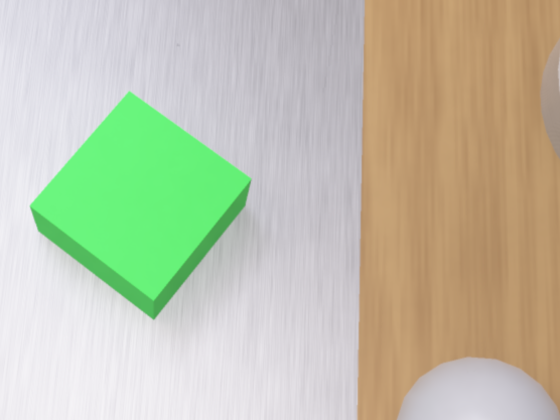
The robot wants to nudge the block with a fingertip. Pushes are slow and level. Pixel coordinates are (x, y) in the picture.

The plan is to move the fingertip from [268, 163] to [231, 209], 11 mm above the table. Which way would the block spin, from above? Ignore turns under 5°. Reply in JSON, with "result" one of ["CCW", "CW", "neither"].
{"result": "CW"}
